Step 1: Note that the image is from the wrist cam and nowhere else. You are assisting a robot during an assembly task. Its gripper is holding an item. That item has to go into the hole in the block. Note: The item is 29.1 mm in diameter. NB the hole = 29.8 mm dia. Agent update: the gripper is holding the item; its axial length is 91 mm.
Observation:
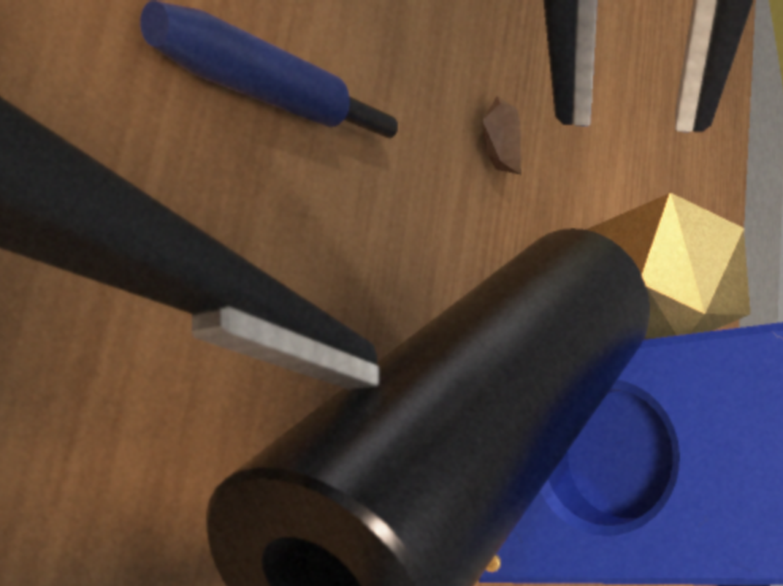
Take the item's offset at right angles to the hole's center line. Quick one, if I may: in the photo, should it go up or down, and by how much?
Down, 30.0 mm
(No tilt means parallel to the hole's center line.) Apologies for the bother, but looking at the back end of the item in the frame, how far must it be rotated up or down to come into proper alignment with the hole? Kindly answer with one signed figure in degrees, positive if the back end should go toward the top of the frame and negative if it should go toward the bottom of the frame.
+25°
